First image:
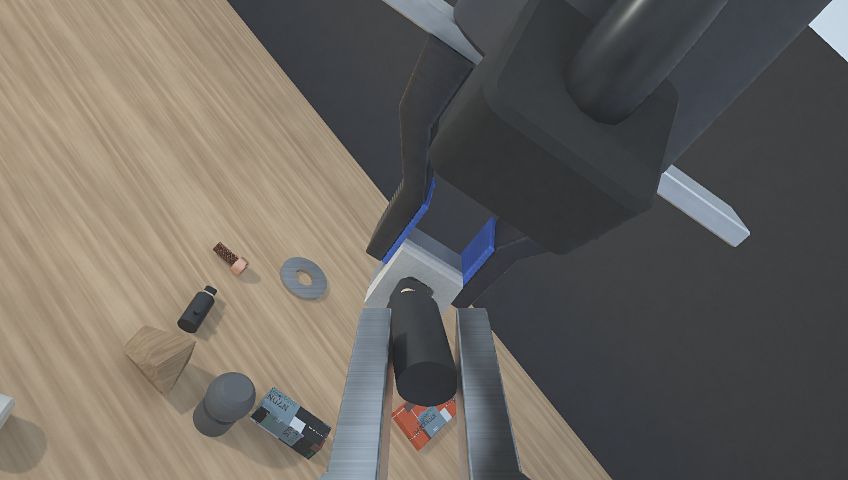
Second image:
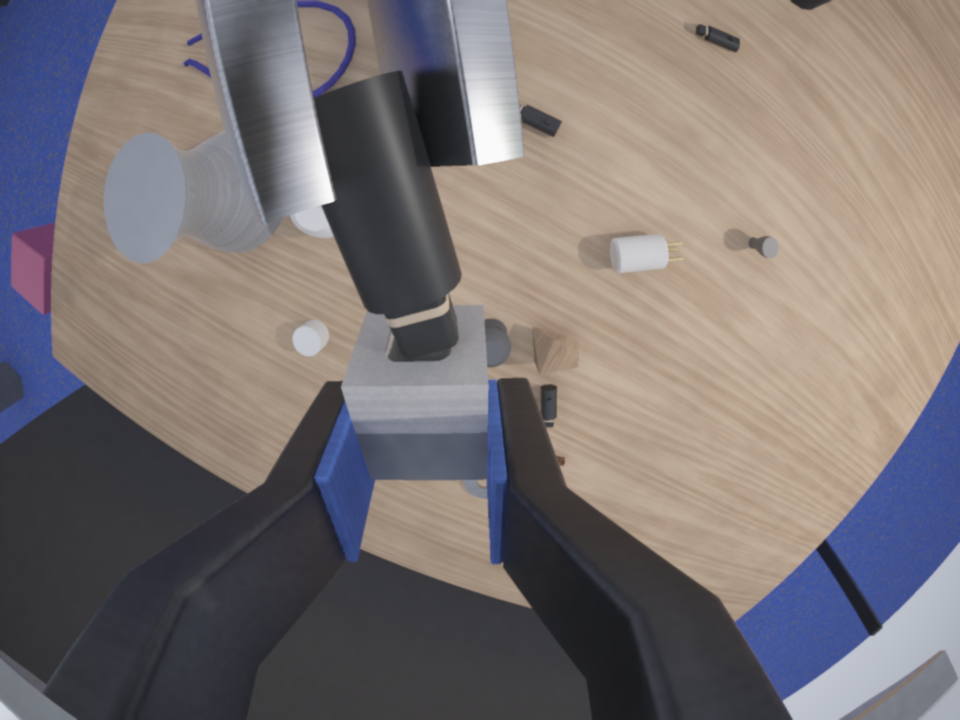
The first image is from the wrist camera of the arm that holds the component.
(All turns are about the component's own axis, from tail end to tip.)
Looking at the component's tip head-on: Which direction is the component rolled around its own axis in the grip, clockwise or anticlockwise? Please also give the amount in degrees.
29 deg anticlockwise
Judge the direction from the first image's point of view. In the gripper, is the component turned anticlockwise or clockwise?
Clockwise
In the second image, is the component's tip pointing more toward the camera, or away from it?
Away
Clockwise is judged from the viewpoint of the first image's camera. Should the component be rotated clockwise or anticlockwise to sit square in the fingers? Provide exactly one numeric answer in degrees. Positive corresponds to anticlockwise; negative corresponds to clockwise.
29
